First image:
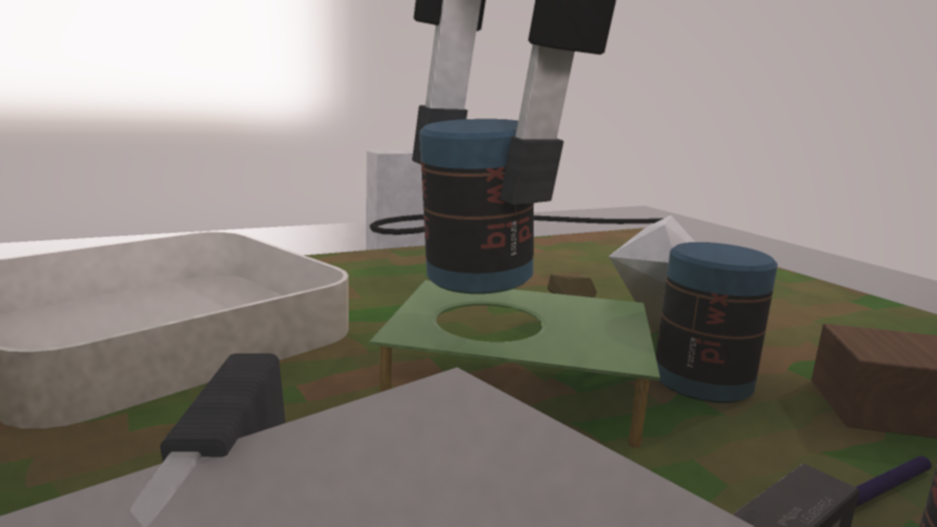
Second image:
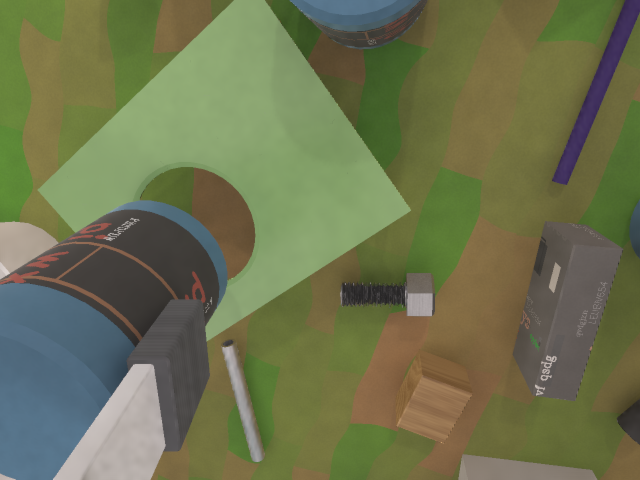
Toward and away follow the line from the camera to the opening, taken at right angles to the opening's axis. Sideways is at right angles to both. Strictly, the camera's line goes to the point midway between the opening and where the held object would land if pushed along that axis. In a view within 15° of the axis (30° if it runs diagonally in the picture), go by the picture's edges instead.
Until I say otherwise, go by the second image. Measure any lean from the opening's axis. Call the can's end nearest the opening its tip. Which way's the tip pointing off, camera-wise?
Toward the camera.

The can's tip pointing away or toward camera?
toward

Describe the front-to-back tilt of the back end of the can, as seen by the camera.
Leaning away from the camera

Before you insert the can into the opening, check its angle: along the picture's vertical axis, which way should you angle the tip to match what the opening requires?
Down

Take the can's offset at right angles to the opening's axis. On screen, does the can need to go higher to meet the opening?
Yes

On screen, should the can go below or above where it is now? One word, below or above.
above

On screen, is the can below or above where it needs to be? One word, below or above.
below

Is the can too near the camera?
No

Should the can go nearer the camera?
Yes
